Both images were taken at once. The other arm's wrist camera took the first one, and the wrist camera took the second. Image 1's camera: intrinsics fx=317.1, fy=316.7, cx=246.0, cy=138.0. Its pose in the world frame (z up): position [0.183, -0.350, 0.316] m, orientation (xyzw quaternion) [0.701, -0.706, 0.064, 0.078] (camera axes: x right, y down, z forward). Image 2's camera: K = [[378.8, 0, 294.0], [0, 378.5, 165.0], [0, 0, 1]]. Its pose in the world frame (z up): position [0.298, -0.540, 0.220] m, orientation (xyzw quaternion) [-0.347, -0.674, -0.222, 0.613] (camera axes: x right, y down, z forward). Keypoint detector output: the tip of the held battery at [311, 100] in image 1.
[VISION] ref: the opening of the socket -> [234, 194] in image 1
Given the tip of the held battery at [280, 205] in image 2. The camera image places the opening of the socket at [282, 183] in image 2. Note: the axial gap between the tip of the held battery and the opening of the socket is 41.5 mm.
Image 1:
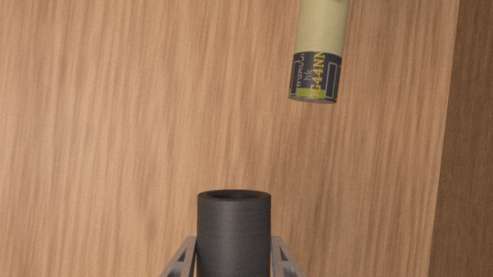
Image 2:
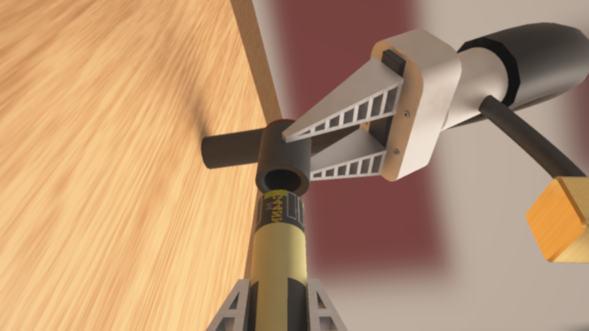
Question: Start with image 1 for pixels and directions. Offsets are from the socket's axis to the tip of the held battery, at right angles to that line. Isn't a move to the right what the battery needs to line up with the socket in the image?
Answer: No

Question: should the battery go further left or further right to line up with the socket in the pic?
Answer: further left

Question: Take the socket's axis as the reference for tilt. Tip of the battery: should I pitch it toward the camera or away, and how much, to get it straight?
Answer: Toward, 3°

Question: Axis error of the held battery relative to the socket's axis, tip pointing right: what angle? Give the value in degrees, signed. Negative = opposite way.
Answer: -7

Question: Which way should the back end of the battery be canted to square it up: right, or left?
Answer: It should be canted left.

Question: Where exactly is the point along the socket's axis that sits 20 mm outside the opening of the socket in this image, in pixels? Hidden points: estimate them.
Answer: [235, 149]

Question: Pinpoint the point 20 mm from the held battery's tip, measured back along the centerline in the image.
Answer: [317, 54]

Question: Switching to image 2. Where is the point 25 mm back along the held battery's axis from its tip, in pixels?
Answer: [279, 251]

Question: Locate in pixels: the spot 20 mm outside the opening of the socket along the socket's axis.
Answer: [279, 211]

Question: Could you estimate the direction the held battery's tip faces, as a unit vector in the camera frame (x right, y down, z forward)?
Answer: [-0.01, -0.65, 0.76]

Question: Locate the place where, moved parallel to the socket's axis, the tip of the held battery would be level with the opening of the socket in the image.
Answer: [286, 142]

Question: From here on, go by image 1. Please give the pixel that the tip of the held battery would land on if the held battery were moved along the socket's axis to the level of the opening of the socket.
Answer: [310, 196]

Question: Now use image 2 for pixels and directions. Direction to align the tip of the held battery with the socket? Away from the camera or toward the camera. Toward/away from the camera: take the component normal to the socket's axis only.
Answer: Away

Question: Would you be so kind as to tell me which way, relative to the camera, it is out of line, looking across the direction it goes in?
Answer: Toward the camera
